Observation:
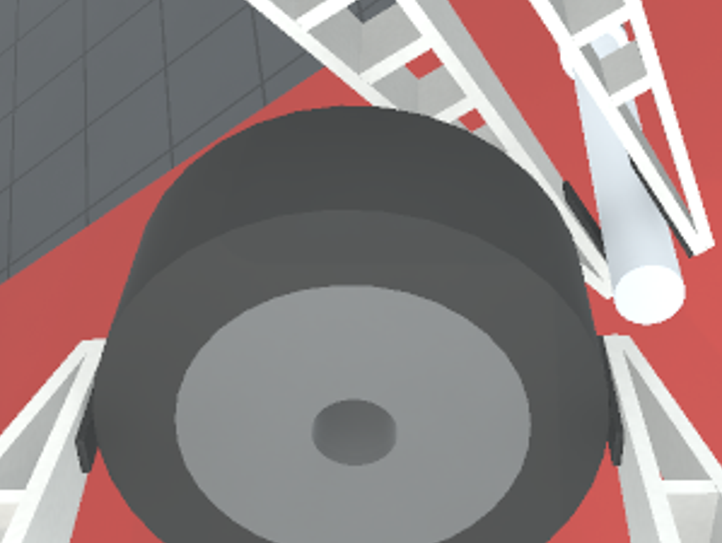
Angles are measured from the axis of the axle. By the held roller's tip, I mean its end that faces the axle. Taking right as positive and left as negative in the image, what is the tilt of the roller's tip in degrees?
-2°

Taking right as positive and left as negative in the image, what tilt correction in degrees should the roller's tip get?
2°

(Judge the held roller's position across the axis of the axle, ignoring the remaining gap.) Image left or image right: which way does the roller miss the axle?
Image left

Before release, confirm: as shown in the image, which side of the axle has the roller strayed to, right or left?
Left

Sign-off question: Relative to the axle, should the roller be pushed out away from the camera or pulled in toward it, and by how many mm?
Out away from the camera, 2.9 mm

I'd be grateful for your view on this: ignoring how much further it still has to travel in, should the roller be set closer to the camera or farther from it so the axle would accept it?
farther

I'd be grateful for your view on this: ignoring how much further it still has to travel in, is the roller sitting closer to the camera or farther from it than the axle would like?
closer
